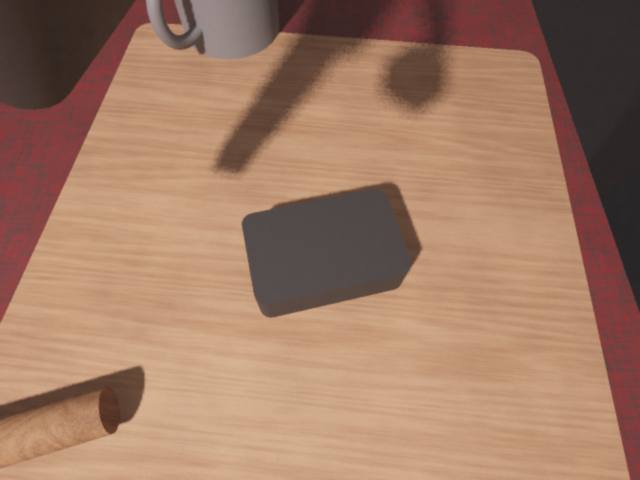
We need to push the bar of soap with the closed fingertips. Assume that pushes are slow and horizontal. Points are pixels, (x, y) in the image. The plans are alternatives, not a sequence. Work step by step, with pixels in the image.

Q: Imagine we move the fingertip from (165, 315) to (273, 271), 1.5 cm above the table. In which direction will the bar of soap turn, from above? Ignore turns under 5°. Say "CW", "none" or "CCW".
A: Center of mass: (324, 251)
Looking along the push, its line passes 0.1 cm right of the center of mass.
That leaves almost no lever to turn it.
Answer: none

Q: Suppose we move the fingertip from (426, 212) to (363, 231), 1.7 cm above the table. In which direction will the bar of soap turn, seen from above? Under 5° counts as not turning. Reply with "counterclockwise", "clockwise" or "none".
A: Center of mass: (324, 251)
Looking along the push, its line passes 0.4 cm right of the center of mass.
That leaves almost no lever to turn it.
Answer: none
